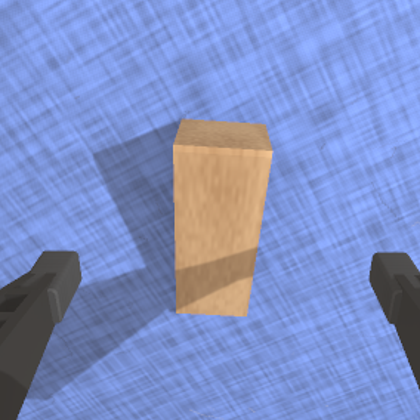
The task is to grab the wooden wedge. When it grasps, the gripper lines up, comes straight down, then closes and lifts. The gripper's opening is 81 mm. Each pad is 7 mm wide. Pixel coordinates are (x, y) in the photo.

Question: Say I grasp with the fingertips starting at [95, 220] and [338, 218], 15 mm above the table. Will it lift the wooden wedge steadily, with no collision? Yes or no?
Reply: Yes
